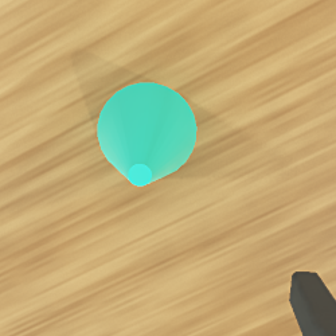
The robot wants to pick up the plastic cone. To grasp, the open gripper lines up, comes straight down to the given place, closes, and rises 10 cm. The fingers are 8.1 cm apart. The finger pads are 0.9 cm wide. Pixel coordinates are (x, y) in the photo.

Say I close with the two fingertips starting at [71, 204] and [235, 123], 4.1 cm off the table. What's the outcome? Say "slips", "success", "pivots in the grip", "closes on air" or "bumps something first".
success
